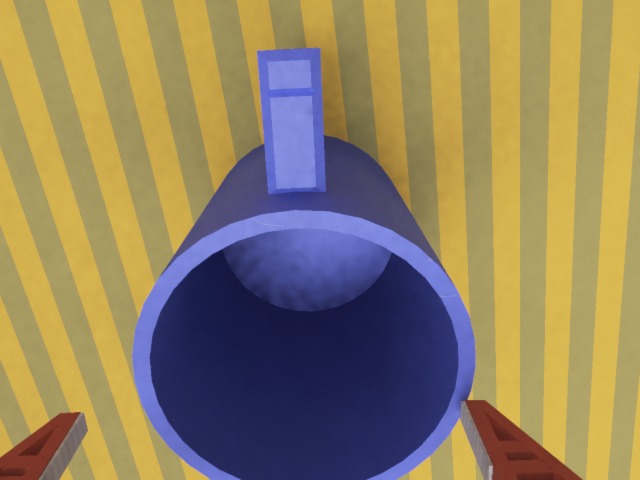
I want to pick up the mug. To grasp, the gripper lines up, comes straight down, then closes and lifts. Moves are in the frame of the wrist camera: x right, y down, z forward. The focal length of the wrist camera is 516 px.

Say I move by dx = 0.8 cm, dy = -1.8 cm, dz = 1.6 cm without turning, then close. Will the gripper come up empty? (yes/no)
no

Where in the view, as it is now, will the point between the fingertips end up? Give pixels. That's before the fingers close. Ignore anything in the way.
[312, 316]

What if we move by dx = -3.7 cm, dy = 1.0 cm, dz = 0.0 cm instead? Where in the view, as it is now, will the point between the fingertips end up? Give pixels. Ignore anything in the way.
[97, 465]

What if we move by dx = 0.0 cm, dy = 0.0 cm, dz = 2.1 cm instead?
[281, 387]
